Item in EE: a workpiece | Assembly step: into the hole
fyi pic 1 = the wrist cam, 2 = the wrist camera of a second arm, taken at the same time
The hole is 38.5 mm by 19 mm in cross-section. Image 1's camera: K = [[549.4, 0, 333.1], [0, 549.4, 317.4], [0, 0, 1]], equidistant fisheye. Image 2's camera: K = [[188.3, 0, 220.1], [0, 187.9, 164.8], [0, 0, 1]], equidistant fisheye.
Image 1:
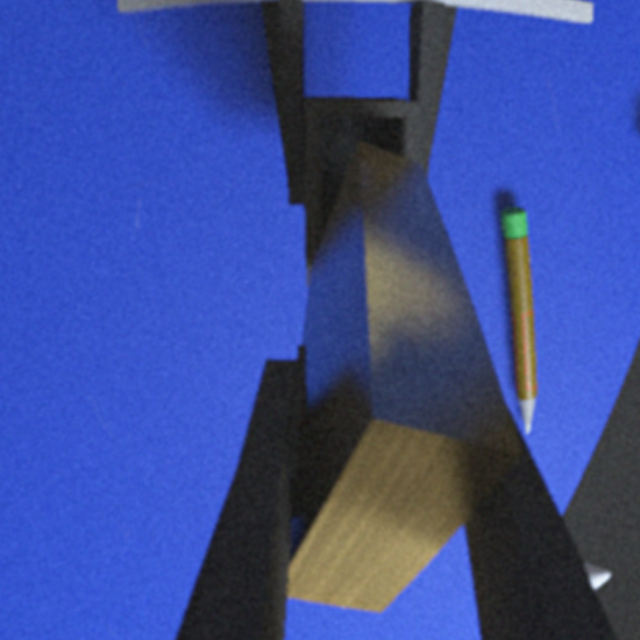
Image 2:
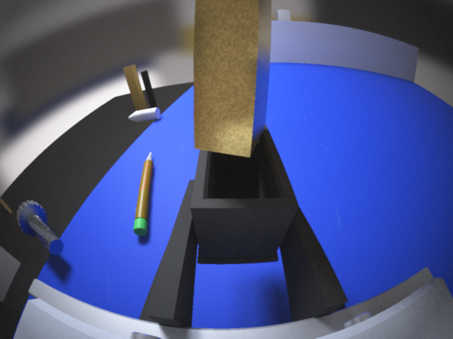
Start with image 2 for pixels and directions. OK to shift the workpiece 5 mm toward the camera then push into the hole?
Not yet. Swing the workpiece's rear end 12 deg toward the camera, pivoting on its leading end. Roll it 19 deg counterclockwise, as seen from its rear end. Then make that move, and guide it straight in.
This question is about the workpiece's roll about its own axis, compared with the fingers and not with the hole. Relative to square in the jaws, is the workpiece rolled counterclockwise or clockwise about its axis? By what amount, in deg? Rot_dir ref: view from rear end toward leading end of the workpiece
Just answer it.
19 deg clockwise
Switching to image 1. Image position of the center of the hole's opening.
[360, 196]
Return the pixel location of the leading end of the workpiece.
[363, 218]
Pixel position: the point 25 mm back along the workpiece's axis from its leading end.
[366, 269]
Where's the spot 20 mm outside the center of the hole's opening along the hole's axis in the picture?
[366, 211]
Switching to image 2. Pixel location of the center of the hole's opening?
[239, 152]
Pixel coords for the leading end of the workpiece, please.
[237, 134]
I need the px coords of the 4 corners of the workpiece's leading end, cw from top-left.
[194, 148], [230, 121], [265, 125], [250, 157]
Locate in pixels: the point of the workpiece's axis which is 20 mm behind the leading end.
[240, 74]
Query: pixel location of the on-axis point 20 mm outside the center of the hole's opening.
[242, 93]
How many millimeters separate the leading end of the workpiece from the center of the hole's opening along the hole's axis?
4 mm
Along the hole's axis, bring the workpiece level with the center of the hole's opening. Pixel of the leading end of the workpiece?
[237, 145]
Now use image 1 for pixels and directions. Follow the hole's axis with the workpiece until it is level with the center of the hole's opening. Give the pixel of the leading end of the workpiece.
[362, 214]
